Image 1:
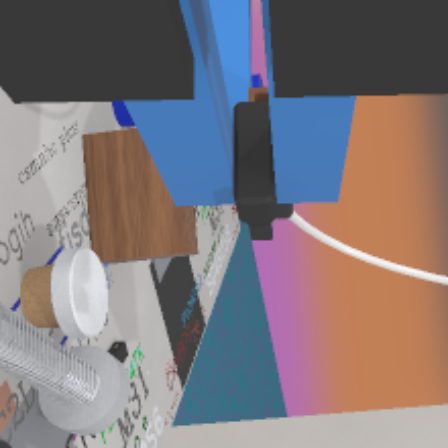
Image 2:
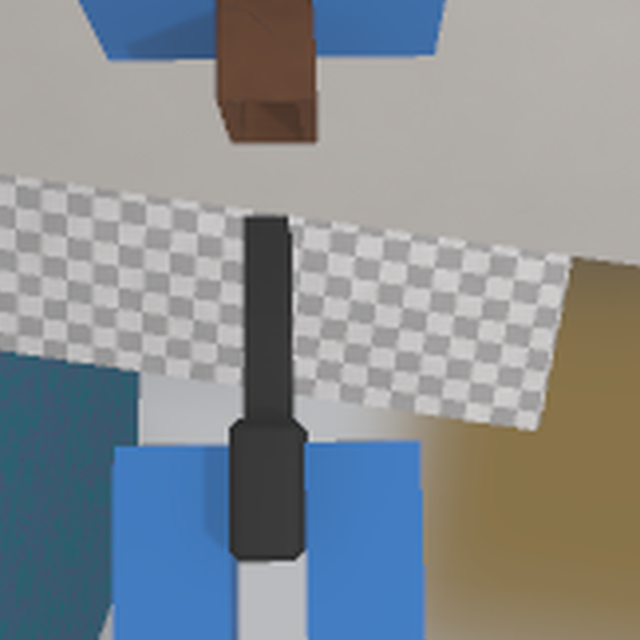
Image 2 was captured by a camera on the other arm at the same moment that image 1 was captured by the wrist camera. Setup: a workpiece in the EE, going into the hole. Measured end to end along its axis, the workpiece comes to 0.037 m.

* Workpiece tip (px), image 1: [261, 208]
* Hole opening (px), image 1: [266, 125]
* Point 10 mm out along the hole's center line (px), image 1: [265, 108]
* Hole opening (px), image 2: [270, 123]
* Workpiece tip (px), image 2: [267, 225]
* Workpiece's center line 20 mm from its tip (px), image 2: [269, 402]
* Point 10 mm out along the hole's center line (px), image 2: [271, 222]
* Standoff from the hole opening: 6.8 mm
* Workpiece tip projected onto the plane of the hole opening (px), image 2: [267, 167]
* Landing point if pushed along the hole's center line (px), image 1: [262, 216]

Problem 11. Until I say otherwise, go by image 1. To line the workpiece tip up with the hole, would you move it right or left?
Right

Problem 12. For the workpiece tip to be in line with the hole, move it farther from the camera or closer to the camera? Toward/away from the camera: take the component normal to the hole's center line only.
Farther

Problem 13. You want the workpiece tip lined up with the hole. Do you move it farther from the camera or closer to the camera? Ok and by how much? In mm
23.7 mm farther
